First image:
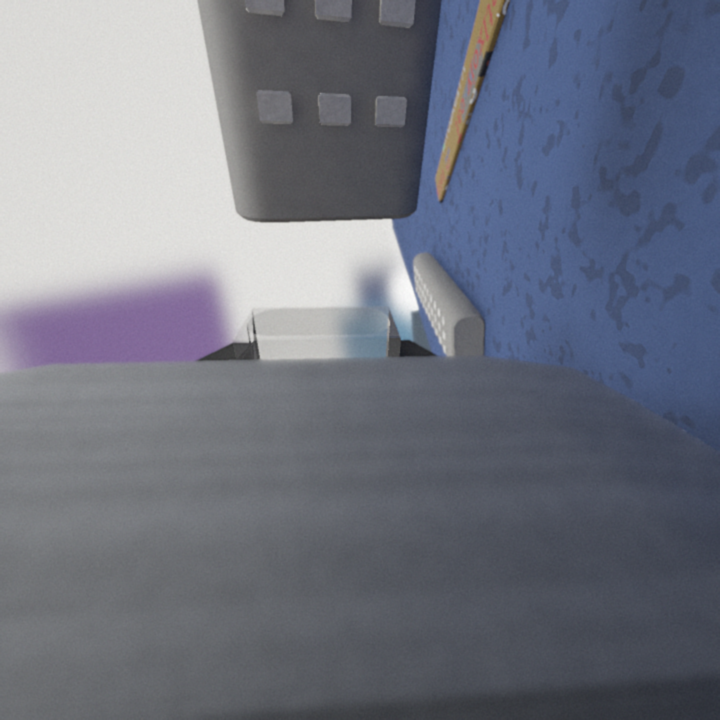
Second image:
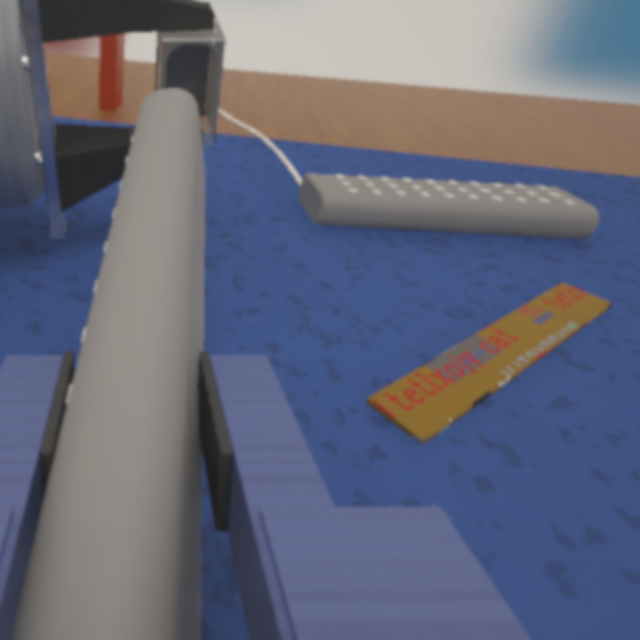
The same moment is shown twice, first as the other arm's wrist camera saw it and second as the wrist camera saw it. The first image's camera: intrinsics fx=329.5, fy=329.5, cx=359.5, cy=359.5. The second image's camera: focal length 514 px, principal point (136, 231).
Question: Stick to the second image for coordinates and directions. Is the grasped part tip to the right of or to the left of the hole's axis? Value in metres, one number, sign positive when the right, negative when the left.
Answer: -0.0077
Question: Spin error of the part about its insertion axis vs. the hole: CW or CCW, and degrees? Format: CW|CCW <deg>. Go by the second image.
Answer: CCW 10
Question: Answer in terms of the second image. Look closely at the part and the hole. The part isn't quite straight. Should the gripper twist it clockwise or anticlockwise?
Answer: clockwise
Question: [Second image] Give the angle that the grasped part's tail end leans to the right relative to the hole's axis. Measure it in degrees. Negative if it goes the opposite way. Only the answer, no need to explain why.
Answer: -6
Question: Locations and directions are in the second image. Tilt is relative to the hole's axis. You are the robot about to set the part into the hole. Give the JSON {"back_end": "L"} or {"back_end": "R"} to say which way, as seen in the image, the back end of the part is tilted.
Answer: {"back_end": "L"}
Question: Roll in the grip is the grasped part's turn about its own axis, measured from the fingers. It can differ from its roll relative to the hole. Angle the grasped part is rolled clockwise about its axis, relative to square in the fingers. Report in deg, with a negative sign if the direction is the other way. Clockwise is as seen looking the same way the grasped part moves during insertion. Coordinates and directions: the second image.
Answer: -10
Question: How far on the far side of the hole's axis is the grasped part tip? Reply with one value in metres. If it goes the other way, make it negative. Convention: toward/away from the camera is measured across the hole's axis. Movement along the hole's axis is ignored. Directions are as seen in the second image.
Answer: 0.0021
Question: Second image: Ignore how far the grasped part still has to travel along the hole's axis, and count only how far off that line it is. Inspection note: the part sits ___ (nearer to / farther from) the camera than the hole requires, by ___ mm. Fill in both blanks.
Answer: Farther from, 2.1 mm
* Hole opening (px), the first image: (319, 320)
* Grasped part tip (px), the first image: (328, 212)
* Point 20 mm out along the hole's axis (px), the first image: (315, 243)
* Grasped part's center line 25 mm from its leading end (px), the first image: (324, 50)
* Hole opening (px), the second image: (190, 97)
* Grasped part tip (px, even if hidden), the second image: (173, 142)
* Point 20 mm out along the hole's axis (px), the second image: (195, 122)
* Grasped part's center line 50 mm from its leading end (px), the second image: (163, 241)
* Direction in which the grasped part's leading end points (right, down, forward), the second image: [0.11, -0.61, 0.78]
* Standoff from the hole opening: 0.0276 m
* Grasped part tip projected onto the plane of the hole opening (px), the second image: (169, 106)
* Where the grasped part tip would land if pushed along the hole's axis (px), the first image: (332, 331)
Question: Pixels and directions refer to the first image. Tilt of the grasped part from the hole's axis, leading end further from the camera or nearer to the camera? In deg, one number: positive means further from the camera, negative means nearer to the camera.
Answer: 6
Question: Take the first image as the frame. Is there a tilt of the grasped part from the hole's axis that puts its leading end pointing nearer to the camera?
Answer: No
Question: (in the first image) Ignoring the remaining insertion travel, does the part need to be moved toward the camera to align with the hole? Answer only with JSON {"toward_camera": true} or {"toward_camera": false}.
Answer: {"toward_camera": false}
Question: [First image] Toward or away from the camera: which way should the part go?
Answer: Away from the camera
